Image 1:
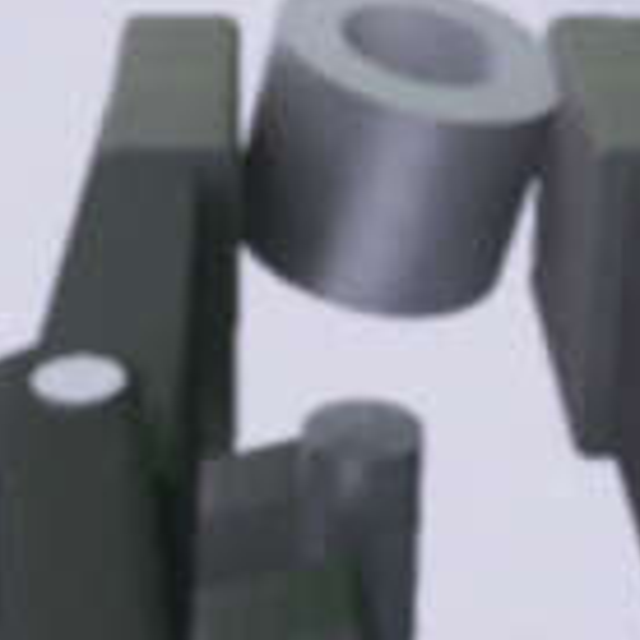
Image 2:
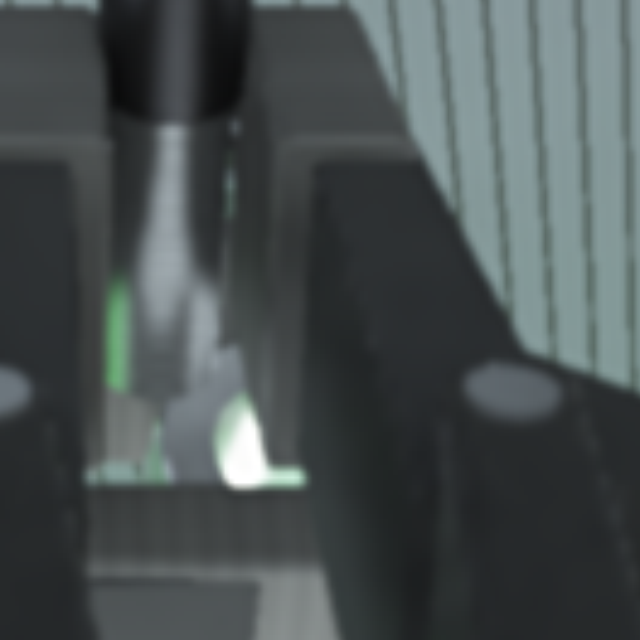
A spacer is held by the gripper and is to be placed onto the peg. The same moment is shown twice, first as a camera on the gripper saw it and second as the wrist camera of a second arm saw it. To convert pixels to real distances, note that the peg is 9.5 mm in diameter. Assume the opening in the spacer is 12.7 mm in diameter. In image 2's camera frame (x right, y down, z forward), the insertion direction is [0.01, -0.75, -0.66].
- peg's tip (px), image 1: [363, 428]
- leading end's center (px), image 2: [288, 447]
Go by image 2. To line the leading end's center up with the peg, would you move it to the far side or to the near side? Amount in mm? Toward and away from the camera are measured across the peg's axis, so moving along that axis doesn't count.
1.9 mm to the near side
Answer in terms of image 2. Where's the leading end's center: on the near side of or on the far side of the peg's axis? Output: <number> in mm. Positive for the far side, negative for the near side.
1.9
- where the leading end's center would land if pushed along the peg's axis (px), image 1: [362, 356]
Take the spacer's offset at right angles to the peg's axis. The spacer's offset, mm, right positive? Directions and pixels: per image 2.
11.6 mm
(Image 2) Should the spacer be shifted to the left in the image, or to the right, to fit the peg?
It should be shifted to the left.
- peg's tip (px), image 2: [156, 360]
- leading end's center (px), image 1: [365, 238]
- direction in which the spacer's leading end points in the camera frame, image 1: [-0.22, 0.82, 0.53]
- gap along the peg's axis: 10.8 mm
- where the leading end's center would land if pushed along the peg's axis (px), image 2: [298, 356]
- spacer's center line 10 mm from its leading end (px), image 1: [396, 132]
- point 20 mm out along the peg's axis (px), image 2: [148, 523]
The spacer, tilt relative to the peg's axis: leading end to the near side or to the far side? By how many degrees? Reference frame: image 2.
11 degrees to the near side
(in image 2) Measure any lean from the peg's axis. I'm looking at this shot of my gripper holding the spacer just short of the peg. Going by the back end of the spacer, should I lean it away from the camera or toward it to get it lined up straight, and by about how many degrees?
Toward the camera, 11°
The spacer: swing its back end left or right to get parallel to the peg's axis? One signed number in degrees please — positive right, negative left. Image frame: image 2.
9
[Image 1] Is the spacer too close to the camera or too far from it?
Too far
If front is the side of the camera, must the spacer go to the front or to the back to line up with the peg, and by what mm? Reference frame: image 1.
To the front, 11.7 mm.
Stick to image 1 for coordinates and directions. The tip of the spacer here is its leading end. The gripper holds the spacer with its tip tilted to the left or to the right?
The tip is tilted to the left.
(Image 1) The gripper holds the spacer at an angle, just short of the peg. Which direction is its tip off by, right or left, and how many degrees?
Left, 13 degrees
